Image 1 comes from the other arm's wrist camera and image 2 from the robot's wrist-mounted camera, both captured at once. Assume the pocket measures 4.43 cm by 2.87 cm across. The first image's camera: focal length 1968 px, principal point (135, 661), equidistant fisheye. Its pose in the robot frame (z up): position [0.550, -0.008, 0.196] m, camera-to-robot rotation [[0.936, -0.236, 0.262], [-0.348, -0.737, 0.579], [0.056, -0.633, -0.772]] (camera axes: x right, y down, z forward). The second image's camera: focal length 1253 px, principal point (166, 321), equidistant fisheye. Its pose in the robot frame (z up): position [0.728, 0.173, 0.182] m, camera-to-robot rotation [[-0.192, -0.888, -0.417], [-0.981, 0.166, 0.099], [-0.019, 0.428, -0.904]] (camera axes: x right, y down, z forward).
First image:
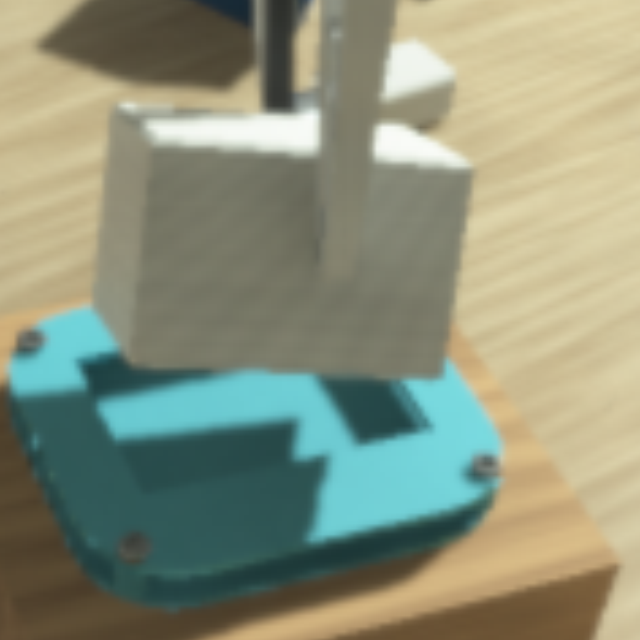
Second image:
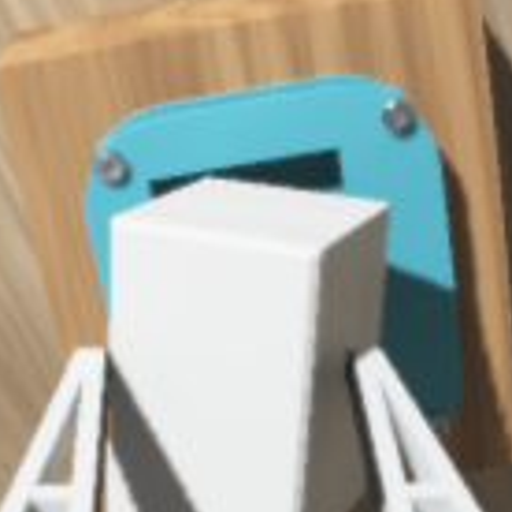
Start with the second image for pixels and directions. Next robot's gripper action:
Swing the gripped piece's rear end 24° right and 12° to the far side, pivoting on its leading end. Roll it 11° counterclockwise, as seen from its rear end. Move the gripped piece 2.7 mm left and 0.9 mm to the near side. Then push it straight in.
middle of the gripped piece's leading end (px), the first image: (262, 346)
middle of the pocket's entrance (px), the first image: (253, 393)
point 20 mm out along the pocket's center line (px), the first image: (267, 286)
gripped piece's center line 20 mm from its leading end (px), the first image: (279, 205)
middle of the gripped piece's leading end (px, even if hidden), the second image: (290, 334)
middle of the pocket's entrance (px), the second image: (267, 299)
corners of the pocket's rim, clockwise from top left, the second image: (147, 180), (338, 147), (375, 408), (201, 436)
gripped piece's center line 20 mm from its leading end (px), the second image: (235, 377)
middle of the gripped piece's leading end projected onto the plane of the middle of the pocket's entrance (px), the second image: (285, 302)
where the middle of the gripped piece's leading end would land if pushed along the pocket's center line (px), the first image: (254, 406)

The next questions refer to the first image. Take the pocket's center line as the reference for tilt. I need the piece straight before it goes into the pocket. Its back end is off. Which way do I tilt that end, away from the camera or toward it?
Toward the camera.

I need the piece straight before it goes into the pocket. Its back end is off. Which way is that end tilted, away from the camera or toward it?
Away from the camera.
